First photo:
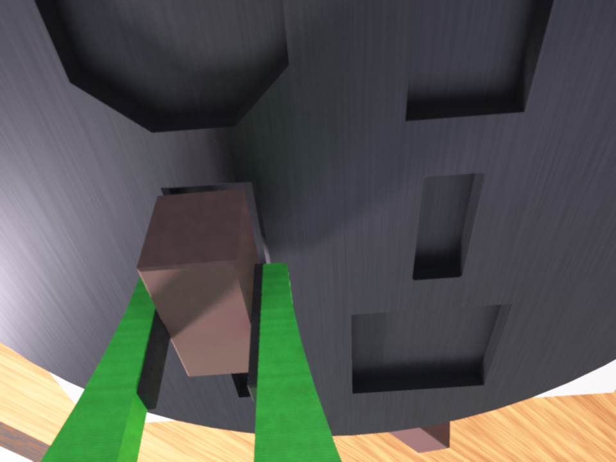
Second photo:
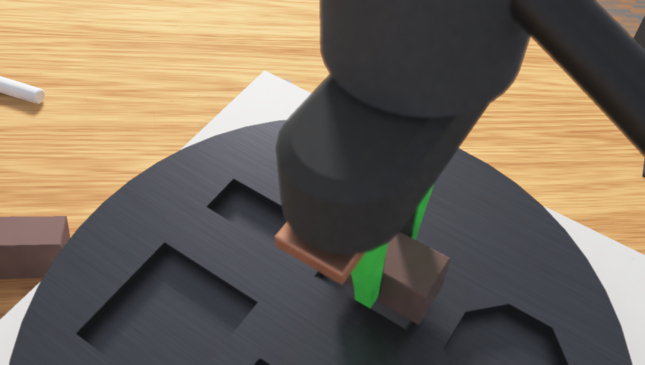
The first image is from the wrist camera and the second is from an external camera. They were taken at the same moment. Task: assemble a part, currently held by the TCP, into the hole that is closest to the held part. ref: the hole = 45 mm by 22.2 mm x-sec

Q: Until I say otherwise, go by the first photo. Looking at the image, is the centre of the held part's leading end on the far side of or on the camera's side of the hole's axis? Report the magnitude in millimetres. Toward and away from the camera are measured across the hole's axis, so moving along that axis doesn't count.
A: Camera's side, 5.5 mm

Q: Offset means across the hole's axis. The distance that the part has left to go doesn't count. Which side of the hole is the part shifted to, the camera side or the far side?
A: The camera side, 5.5 mm.

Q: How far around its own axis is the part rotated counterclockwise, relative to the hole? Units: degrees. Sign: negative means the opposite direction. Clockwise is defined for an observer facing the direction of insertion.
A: 1

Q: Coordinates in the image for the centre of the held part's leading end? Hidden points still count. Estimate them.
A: x=219, y=252

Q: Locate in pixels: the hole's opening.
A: x=224, y=247

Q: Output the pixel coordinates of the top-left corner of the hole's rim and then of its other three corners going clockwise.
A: x=167, y=191, x=251, y=185, x=271, y=293, x=203, y=298

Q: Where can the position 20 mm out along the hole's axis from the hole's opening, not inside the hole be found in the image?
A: x=218, y=301

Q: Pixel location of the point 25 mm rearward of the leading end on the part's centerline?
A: x=209, y=327

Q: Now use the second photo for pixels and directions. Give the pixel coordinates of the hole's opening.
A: x=373, y=282

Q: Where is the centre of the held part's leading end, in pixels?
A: x=385, y=280

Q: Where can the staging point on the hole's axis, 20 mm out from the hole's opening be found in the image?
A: x=376, y=259

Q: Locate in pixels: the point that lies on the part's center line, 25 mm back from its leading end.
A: x=390, y=251

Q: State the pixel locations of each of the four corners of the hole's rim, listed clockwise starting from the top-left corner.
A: x=345, y=240, x=429, y=289, x=405, y=327, x=318, y=275

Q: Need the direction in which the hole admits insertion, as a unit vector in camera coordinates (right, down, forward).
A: [0.00, 0.60, 0.80]

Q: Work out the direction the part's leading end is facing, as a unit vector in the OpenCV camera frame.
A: [0.00, 0.60, 0.80]

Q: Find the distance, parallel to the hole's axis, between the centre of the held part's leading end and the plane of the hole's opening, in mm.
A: 7.3 mm

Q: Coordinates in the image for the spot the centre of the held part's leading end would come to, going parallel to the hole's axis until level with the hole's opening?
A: x=384, y=288

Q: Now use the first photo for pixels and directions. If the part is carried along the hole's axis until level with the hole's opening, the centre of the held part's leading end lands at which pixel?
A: x=221, y=234
